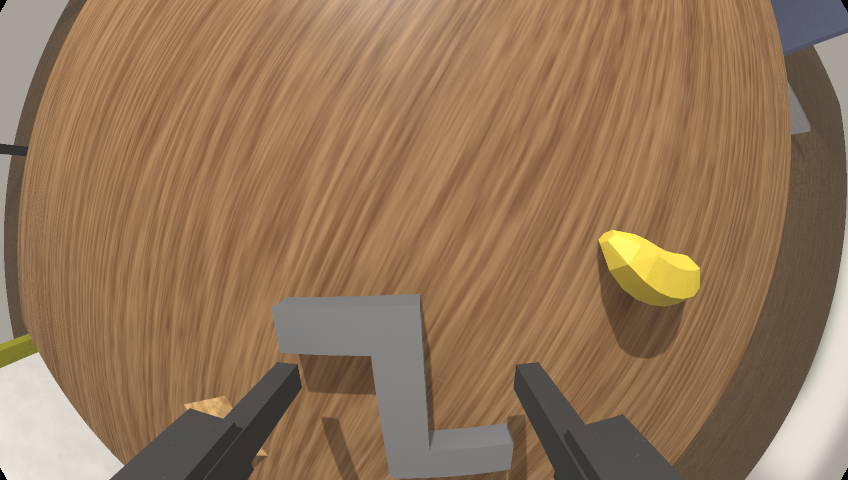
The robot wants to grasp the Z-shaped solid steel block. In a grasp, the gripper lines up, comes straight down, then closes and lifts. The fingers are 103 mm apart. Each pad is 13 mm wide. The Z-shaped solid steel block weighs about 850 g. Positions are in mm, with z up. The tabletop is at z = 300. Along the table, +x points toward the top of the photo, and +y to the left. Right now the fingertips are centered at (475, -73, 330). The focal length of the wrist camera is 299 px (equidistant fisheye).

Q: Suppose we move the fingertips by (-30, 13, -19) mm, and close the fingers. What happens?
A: It's held firmly, and lifts cleanly.

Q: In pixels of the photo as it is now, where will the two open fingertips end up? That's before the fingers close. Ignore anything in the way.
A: (299, 400) and (477, 405)
